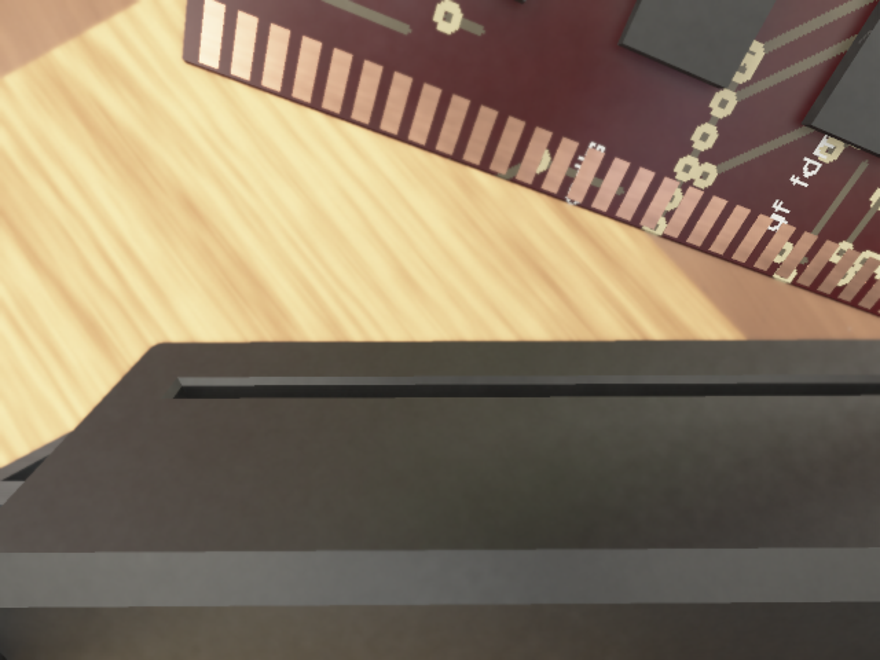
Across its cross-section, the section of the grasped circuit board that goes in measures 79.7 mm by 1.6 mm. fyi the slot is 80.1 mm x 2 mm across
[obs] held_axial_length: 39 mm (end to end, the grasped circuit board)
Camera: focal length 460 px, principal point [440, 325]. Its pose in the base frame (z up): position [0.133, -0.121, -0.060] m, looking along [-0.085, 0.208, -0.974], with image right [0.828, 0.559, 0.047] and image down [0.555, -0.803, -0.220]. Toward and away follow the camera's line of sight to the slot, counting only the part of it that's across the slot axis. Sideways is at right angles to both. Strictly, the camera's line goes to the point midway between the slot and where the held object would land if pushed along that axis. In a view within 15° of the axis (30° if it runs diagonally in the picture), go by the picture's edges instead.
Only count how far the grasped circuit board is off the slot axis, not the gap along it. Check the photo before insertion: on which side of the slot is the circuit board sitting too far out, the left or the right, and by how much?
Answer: The right, 5.3 mm

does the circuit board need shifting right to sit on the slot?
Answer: no

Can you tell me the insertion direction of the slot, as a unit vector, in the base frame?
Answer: [0.43, -0.57, -0.70]

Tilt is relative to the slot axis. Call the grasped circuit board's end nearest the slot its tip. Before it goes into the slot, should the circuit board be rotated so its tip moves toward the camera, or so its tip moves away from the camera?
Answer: It should be rotated so its tip moves away from the camera.

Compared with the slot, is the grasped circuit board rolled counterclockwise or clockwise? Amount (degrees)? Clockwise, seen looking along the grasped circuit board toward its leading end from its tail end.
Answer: clockwise, 1 degree

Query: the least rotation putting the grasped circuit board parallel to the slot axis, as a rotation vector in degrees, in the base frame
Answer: [11, -9, 14]

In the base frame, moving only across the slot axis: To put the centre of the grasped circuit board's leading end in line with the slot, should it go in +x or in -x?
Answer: -x
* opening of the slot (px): [601, 385]
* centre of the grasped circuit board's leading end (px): [708, 254]
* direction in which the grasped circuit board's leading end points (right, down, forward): [-0.33, 0.85, 0.42]
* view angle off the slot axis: 53 degrees
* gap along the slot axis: 13.4 mm
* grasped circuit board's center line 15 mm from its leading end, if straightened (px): [784, 26]
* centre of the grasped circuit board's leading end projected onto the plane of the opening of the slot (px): [664, 387]
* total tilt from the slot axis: 20 degrees
